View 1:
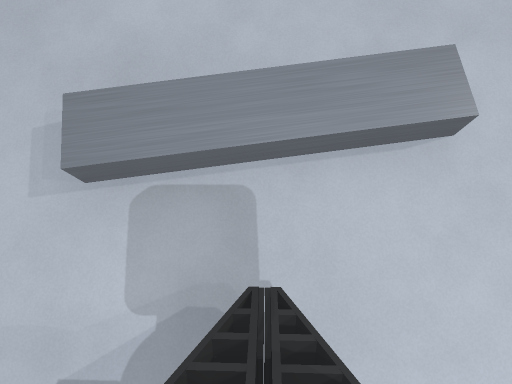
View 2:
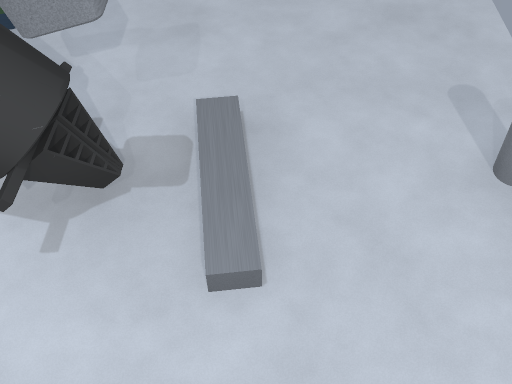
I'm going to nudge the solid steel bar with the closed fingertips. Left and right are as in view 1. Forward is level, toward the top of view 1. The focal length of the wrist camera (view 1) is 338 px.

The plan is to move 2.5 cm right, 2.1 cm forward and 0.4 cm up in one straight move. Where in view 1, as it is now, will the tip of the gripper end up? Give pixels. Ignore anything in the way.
(343, 237)

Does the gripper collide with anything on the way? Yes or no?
No

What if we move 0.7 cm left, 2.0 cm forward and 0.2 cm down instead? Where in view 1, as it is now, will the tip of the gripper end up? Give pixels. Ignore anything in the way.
(242, 242)
